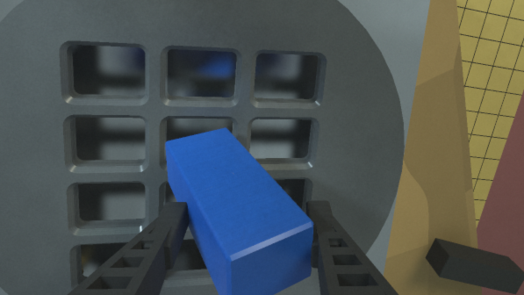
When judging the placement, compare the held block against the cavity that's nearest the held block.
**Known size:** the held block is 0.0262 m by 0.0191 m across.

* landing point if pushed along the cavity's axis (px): (198, 144)

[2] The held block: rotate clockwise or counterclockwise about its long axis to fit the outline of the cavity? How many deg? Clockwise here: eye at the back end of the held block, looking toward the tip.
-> clockwise, 5°

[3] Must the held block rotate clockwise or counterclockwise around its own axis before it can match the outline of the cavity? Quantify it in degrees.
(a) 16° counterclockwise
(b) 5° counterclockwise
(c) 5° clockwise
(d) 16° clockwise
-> c
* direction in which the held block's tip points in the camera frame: [-0.50, -0.24, 0.83]
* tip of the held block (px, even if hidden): (197, 153)
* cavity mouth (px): (198, 144)
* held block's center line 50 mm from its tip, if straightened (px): (188, 238)
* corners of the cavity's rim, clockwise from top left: (164, 120), (234, 120), (231, 166), (163, 167)
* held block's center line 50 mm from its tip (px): (248, 230)

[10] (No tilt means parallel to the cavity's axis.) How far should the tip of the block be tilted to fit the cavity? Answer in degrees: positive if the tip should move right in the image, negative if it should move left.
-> +20°
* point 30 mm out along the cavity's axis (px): (194, 182)

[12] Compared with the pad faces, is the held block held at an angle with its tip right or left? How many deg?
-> left, 29°
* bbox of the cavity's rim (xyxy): [163, 120, 234, 167]
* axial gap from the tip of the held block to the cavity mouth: 8.4 mm

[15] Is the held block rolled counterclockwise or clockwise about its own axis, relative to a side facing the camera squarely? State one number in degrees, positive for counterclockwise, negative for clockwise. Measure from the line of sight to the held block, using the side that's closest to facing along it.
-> -25
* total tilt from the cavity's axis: 20°
